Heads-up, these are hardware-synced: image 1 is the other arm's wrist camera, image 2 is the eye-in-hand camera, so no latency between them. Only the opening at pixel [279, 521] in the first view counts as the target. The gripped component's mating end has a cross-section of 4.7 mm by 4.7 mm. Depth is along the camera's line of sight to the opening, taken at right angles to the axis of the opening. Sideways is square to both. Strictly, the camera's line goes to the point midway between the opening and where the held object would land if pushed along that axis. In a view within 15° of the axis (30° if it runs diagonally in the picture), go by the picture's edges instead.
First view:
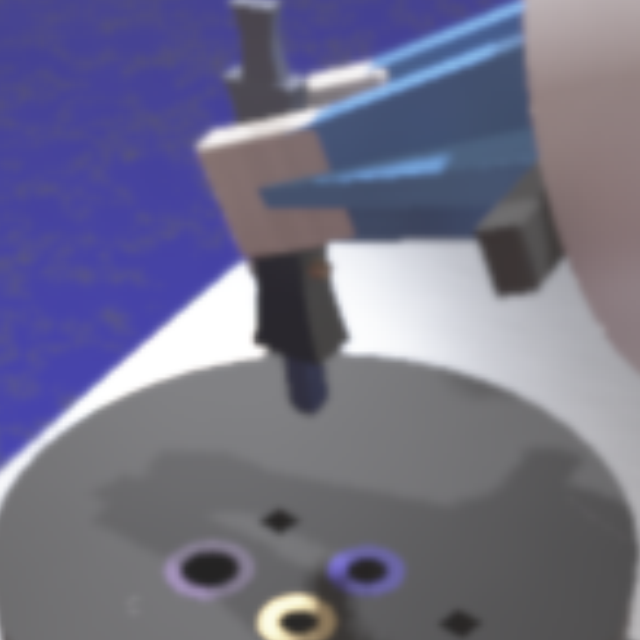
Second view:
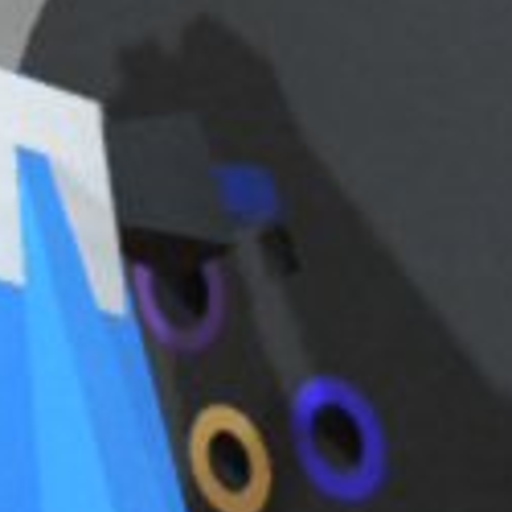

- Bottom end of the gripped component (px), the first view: [310, 410]
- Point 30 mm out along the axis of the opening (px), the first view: [270, 362]
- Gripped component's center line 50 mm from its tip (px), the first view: [267, 97]
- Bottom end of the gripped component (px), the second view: [266, 199]
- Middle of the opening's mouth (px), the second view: [276, 253]
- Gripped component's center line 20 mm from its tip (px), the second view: [125, 188]
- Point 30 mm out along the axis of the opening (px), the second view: [85, 282]
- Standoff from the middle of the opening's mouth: 13 mm
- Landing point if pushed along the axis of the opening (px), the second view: [346, 190]
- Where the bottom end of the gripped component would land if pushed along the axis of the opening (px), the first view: [313, 478]
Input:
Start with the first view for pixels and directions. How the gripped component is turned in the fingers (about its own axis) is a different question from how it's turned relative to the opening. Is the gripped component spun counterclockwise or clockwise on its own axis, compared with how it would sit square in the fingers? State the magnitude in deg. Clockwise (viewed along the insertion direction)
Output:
Clockwise, 9°
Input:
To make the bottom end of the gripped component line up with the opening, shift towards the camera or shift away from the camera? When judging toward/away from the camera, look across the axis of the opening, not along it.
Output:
Towards
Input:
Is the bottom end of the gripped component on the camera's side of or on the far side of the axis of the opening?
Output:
Far side
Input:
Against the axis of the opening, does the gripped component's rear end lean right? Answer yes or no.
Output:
No
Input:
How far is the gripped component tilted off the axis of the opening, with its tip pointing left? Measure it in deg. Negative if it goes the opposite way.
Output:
-5
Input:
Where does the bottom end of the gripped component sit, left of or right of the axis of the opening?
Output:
Right
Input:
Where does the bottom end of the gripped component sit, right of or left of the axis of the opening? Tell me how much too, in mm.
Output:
Right, 6 mm
